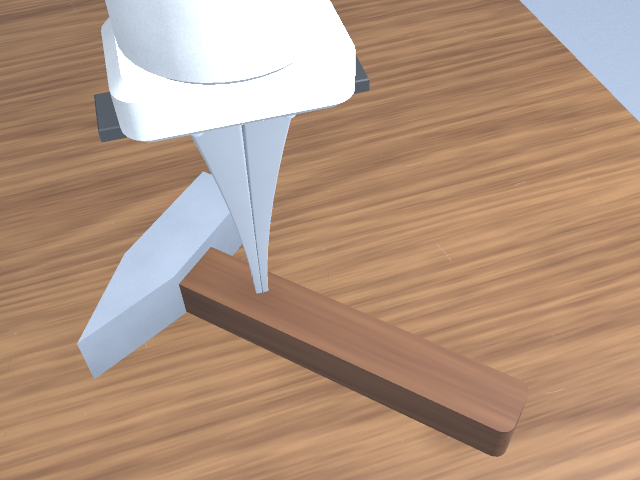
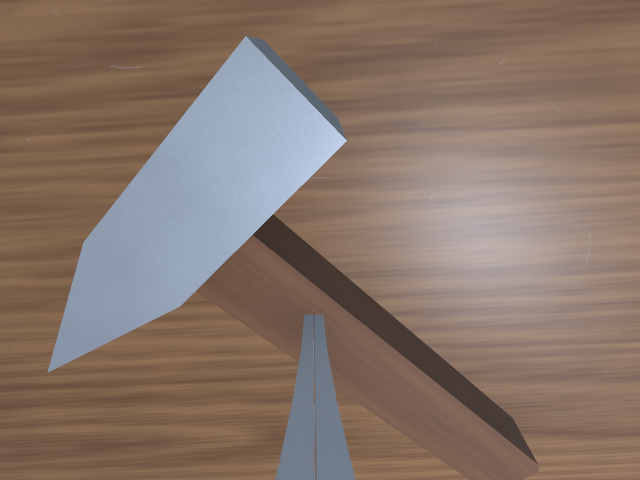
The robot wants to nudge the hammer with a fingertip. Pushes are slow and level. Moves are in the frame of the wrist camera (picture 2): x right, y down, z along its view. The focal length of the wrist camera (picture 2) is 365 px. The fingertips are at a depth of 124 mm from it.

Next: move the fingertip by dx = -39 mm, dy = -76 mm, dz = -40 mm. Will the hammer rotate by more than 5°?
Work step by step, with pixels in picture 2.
The push goes from [313, 325] to [140, 35].
In picture 2, it goes mostly up.
The center of mass is at [214, 226]. Projected to the push's height, it's at [206, 241].
The push's line passes right of the center of mass.
Pushing up, right of the center of mass, turns it counterclockwise.
Answer: Yes.
